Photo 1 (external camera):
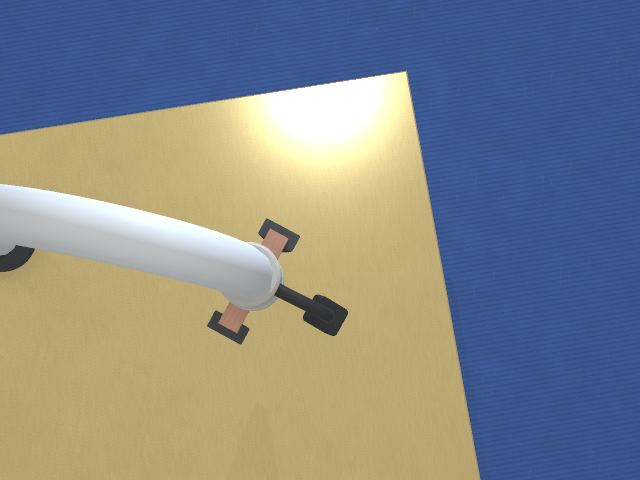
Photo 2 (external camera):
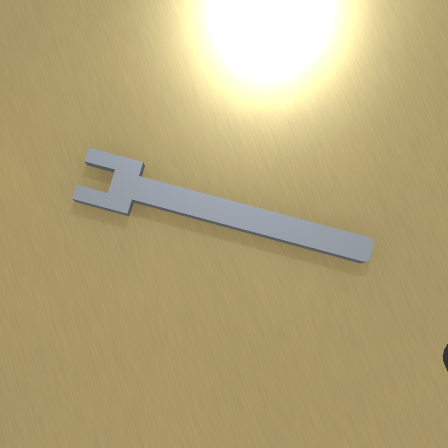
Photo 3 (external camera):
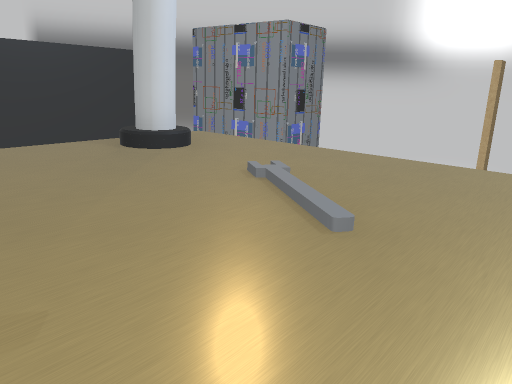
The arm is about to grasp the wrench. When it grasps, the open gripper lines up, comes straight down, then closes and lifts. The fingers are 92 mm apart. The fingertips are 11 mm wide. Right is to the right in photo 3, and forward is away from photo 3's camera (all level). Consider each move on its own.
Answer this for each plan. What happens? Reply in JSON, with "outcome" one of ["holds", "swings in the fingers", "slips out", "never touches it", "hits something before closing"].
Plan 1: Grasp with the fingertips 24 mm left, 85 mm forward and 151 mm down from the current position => {"outcome": "never touches it"}
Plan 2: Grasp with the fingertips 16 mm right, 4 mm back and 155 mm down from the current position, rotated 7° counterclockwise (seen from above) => {"outcome": "never touches it"}
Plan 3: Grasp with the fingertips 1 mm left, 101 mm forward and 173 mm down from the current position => {"outcome": "hits something before closing"}
